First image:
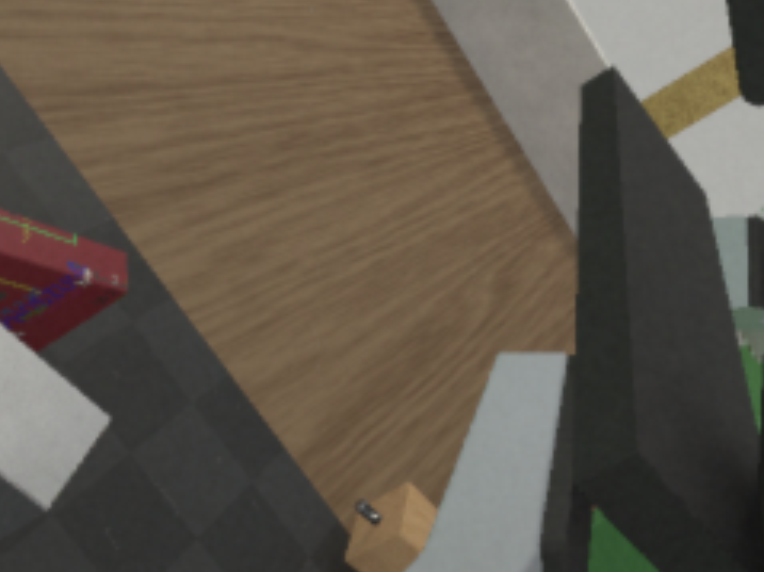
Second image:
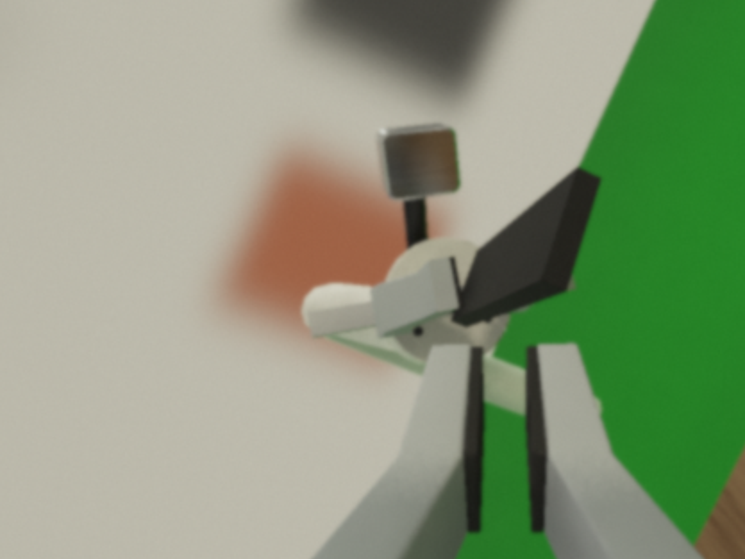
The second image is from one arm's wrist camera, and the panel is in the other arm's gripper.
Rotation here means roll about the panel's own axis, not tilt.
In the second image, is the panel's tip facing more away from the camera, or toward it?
Toward
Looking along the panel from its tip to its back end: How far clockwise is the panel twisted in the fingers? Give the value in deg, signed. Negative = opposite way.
32
